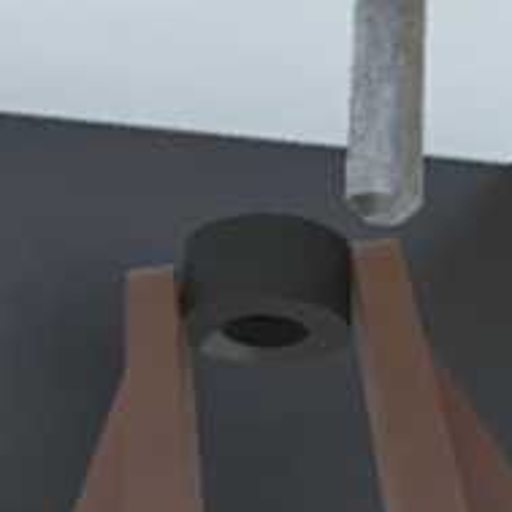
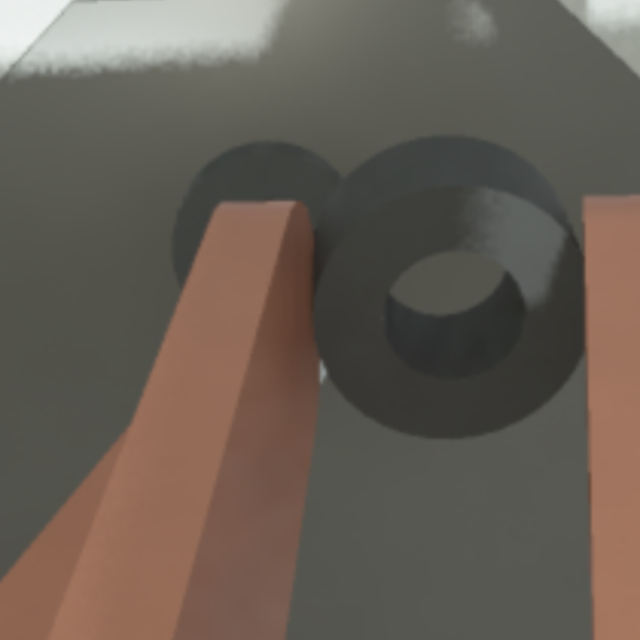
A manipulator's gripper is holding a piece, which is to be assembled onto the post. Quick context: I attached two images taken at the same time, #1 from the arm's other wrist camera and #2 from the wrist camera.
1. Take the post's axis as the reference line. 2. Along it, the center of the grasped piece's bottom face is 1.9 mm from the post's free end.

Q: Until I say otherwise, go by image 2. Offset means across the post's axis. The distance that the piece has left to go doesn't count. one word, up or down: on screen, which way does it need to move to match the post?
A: down
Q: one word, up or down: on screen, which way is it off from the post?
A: up
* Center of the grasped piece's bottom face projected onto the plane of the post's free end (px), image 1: (269, 230)
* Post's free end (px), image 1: (383, 219)
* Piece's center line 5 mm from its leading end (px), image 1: (266, 300)
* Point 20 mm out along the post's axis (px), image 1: (375, 456)
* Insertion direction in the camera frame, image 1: [0.06, -0.93, 0.36]
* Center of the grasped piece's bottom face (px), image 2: (443, 255)
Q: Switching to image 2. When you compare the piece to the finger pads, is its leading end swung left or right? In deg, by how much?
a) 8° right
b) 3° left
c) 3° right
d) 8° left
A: d
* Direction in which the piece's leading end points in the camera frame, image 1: [0.03, -0.83, 0.56]
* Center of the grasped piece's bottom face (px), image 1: (268, 249)
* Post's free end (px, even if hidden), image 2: (273, 363)
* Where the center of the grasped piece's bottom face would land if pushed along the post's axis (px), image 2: (439, 249)
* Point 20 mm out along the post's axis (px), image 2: (276, 469)
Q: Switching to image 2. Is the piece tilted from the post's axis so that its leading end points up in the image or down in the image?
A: Up
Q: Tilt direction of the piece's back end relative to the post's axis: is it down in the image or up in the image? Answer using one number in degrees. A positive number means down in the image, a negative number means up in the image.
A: 13
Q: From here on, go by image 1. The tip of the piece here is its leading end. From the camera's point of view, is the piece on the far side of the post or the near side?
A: The far side
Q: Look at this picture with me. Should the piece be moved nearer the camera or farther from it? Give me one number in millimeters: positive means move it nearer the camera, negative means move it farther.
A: +6.4 mm
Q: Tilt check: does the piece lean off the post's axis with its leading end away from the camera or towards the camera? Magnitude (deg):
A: Away, 13°
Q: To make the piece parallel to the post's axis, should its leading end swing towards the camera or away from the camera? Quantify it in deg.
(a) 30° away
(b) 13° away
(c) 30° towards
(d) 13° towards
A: d
